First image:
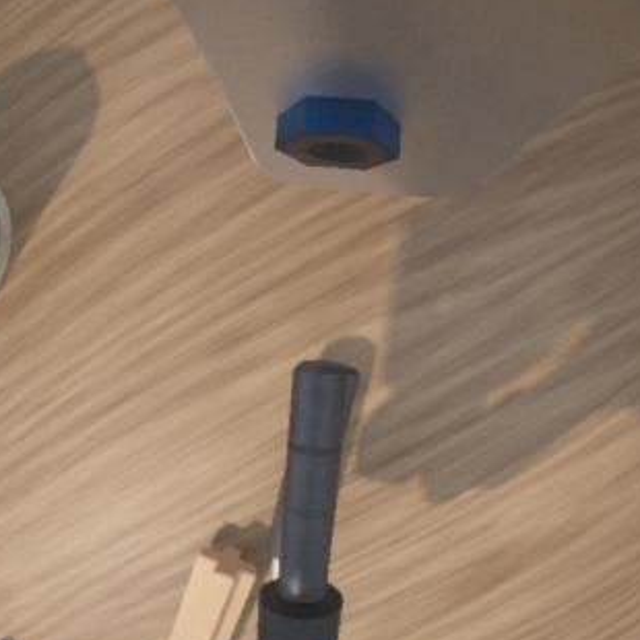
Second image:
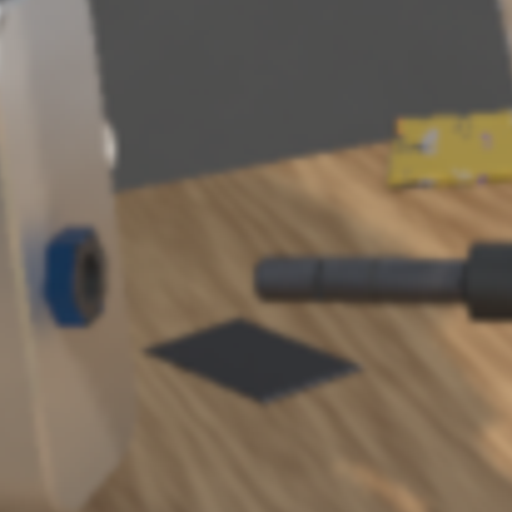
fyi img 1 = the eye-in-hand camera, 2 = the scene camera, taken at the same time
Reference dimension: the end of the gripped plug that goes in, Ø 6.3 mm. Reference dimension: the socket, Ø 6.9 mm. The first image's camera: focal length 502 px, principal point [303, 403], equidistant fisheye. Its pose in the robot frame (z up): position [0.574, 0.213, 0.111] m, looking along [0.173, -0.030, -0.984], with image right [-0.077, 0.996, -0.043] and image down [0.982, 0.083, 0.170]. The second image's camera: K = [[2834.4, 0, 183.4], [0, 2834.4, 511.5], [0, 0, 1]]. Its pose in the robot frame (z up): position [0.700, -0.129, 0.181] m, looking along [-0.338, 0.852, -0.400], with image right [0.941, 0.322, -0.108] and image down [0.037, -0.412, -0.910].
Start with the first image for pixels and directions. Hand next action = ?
It's lined up and straight, so push it straight in.
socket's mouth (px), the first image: [337, 152]
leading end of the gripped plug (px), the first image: [321, 362]
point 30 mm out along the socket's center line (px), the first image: [316, 412]
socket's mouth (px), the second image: [90, 278]
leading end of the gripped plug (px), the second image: [257, 279]
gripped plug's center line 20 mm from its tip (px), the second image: [400, 281]
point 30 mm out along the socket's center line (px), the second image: [297, 280]
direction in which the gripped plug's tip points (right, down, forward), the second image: [-0.94, -0.04, 0.34]
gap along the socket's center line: 24.3 mm
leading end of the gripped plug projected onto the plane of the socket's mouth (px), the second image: [90, 278]
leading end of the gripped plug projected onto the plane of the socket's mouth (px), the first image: [338, 152]
